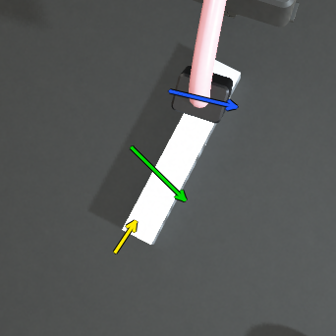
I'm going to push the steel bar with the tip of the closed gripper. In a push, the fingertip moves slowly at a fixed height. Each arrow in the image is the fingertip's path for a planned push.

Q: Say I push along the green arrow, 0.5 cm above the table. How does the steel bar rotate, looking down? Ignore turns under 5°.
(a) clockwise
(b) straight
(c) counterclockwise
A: c
